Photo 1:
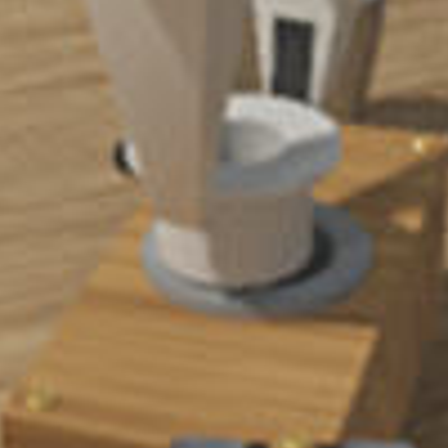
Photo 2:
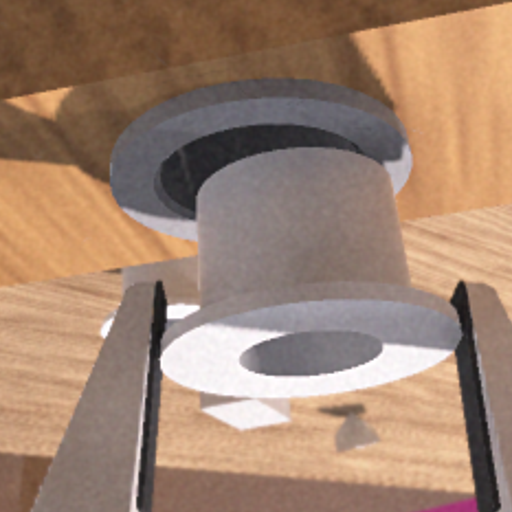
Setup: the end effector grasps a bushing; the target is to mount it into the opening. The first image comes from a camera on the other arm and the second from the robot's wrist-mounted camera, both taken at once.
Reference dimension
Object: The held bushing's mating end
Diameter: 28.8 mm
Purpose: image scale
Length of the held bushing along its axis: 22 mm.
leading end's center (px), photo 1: [234, 246]
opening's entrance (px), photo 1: [256, 245]
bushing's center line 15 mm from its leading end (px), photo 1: [234, 175]
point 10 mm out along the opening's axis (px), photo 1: [257, 199]
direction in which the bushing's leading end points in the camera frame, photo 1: [0.03, 0.86, 0.51]
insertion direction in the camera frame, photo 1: [0.03, 0.86, 0.51]
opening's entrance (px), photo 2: [262, 181]
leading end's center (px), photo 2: [294, 197]
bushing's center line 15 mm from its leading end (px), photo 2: [305, 299]
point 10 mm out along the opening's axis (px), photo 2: [267, 247]
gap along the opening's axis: 1.7 mm
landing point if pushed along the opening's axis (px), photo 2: [293, 186]
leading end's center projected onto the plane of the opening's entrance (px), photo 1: [234, 254]
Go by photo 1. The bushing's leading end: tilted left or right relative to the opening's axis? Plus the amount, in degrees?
0°
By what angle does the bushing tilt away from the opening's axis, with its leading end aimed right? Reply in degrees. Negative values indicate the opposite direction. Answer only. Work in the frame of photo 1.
0
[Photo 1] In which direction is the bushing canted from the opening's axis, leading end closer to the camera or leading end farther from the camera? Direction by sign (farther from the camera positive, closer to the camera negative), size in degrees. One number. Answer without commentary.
0
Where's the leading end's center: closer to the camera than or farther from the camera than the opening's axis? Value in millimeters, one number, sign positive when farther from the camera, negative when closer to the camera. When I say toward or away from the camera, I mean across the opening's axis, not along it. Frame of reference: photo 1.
-3.1
